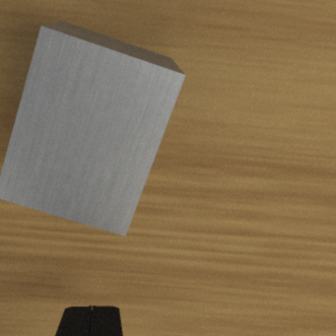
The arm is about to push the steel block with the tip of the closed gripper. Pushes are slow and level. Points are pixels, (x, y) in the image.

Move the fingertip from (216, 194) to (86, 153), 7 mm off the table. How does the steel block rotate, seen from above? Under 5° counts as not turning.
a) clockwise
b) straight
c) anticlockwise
a
